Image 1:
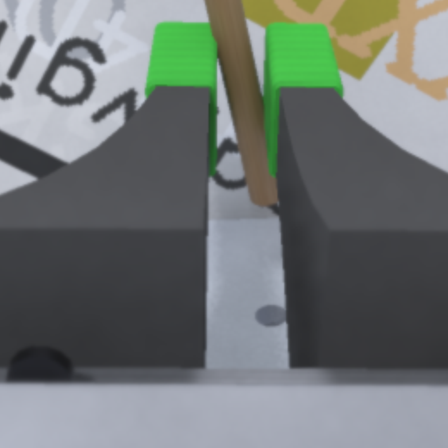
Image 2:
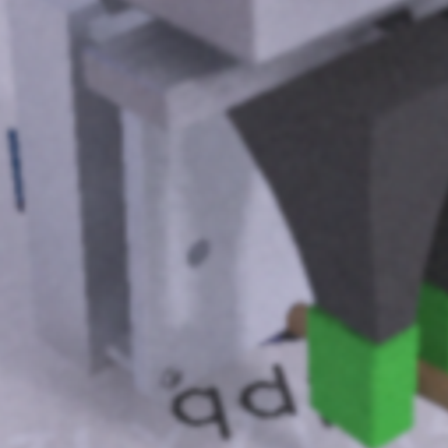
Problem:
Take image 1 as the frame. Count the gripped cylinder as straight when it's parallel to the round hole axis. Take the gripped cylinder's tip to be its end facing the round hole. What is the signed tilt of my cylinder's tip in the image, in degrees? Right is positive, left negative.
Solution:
8.9°

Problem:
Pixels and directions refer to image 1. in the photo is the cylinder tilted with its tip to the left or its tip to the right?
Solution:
right

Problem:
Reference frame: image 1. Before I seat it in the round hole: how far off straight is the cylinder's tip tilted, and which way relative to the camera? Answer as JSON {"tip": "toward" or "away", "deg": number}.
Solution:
{"tip": "toward", "deg": 3.3}

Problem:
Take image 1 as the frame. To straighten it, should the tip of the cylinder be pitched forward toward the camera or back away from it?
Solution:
The tip should be pitched back away from the camera.

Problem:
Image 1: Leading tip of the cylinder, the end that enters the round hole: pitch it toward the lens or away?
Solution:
Away
